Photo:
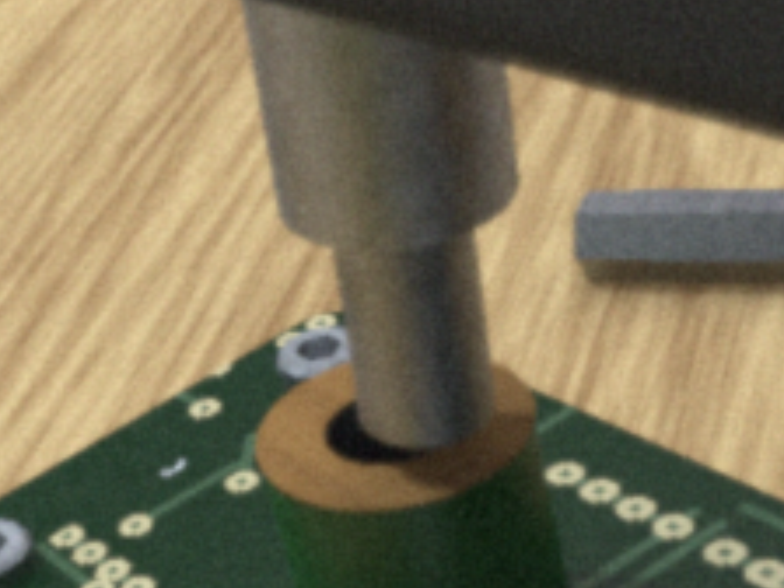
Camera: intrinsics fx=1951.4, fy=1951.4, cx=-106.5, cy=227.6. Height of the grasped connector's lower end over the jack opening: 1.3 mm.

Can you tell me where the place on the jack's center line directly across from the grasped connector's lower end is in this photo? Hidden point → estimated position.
(386, 401)
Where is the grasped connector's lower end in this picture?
(429, 423)
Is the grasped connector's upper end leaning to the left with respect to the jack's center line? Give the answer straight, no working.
no
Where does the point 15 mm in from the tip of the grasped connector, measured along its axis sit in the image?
(383, 99)
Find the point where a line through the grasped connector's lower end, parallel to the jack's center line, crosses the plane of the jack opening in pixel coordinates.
(434, 449)
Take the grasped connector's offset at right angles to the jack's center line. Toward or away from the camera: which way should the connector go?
Away from the camera
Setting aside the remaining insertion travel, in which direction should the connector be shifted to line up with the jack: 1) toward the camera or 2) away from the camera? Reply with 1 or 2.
2
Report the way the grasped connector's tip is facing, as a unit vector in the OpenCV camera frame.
[0.24, 0.86, 0.45]
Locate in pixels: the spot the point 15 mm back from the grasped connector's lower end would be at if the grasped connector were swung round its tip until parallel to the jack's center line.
(355, 100)
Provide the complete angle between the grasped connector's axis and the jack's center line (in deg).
4.1 degrees
